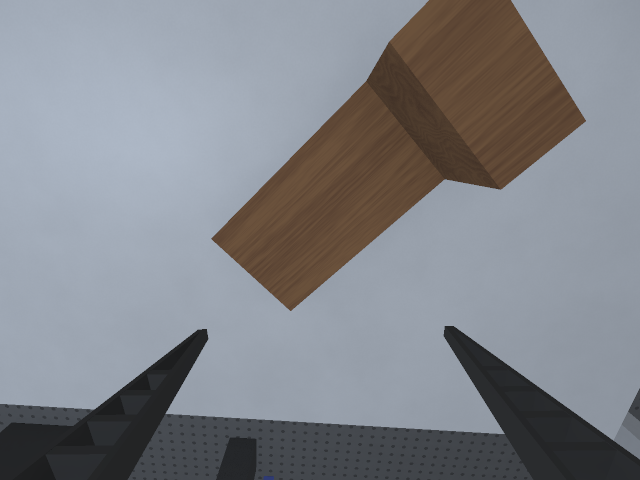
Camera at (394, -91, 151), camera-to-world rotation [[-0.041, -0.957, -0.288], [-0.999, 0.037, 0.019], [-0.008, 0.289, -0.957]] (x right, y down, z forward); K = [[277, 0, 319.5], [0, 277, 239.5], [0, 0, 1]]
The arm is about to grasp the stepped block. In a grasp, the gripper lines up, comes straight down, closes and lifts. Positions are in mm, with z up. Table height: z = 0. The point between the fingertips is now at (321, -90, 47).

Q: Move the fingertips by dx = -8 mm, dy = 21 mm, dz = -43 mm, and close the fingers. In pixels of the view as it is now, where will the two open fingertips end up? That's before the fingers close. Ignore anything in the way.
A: (203, 301) and (376, 299)

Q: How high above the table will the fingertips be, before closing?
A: 4 mm

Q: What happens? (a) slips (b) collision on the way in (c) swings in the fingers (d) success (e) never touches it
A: a

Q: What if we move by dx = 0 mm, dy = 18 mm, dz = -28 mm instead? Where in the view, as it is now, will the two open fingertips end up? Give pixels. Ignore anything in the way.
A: (195, 302) and (387, 300)

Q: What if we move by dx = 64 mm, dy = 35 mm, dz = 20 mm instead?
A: (32, 197) and (372, 191)

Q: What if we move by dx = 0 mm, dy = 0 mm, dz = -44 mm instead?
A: (237, 288) and (412, 285)

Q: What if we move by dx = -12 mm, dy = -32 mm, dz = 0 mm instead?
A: (282, 355) and (513, 352)

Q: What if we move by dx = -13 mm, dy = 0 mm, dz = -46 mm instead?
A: (240, 306) and (410, 303)

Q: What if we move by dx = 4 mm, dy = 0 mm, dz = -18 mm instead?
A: (221, 304) and (429, 301)
